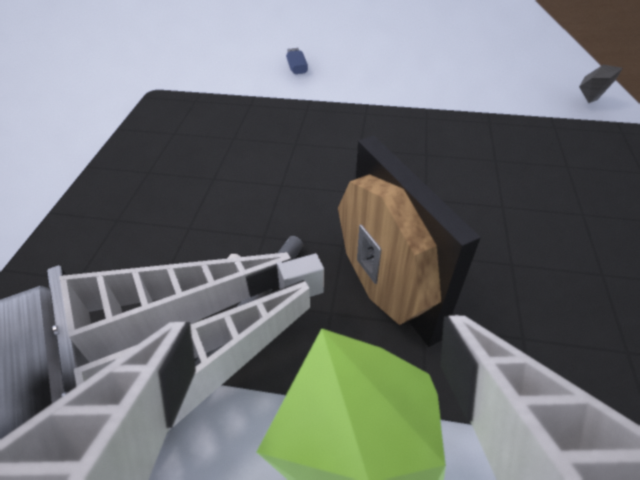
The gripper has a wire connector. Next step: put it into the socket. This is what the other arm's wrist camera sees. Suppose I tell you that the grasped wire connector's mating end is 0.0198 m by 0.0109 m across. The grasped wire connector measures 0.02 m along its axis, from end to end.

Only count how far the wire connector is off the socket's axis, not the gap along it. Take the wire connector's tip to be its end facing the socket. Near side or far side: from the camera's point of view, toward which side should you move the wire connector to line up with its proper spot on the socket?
Far side

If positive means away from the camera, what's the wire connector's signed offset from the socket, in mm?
-3.0 mm

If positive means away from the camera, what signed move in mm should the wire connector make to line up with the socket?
+3.0 mm

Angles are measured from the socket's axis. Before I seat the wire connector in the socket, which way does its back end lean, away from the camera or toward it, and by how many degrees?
Away from the camera, by 3.3 degrees.

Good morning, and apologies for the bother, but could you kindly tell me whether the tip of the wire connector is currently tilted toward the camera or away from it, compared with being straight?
Toward

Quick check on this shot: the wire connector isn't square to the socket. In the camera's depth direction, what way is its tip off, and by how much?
Toward the camera, 3.3°

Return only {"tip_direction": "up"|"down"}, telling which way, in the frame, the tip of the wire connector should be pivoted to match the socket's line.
{"tip_direction": "up"}

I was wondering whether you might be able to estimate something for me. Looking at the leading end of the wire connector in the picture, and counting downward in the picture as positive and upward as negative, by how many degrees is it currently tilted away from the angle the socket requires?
+6.3°

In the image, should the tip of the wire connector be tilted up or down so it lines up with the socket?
up
